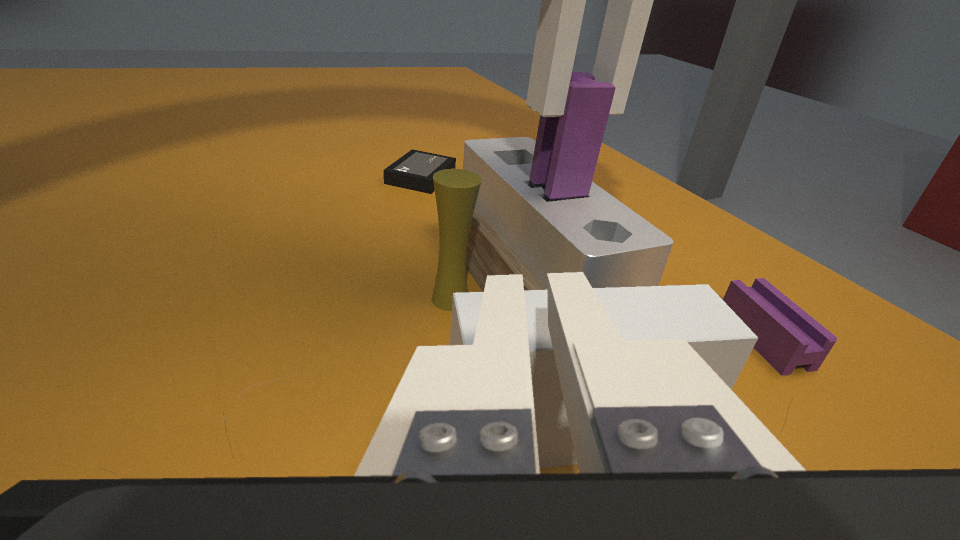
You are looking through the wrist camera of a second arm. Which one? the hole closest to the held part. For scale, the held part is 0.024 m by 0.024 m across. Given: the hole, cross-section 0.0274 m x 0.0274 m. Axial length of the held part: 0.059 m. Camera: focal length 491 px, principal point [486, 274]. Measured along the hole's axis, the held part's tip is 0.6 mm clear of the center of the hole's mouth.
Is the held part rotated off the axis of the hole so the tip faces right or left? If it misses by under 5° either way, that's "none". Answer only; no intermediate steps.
none
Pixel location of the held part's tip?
[558, 189]
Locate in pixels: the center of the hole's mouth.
[556, 188]
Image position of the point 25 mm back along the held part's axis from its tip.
[567, 145]
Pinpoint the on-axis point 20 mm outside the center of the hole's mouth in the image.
[562, 153]
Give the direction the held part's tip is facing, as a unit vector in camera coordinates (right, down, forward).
[-0.11, 0.82, 0.57]
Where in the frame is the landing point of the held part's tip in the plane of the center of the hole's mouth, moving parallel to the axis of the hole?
[557, 190]
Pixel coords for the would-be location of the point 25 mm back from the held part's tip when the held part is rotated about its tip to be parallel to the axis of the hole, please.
[566, 144]
